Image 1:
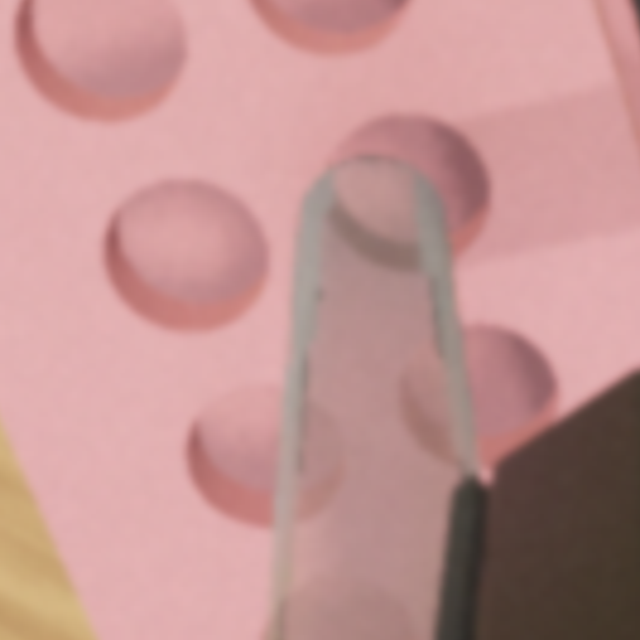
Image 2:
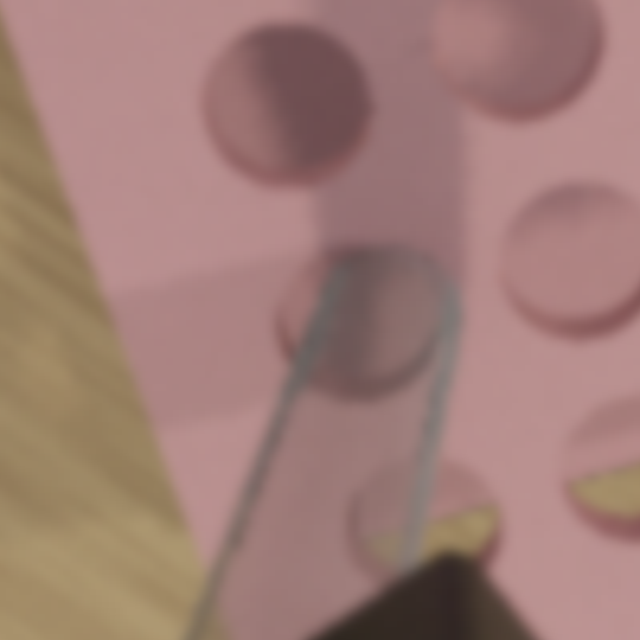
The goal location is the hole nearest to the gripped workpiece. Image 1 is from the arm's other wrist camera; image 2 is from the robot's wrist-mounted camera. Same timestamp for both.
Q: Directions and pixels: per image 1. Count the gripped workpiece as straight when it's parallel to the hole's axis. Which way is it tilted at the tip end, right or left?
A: left

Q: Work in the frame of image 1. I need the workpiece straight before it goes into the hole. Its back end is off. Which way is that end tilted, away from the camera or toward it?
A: Toward the camera.

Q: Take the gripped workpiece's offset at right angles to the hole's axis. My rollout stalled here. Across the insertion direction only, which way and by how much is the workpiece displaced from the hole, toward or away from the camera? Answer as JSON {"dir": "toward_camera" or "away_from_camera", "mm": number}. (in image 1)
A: {"dir": "away_from_camera", "mm": 2.3}

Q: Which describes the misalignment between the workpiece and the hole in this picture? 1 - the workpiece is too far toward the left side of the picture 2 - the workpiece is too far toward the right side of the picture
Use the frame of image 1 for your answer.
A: 1

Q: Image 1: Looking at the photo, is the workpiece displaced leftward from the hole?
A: Yes

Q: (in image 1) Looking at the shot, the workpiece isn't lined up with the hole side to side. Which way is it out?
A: Left
